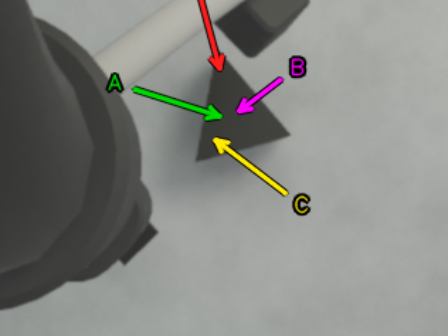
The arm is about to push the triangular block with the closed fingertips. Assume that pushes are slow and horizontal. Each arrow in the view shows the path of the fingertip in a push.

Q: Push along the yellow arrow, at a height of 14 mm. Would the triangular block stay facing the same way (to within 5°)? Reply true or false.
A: false

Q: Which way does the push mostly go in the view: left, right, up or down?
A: left

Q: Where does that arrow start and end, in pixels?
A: From [285, 193] to [215, 140]
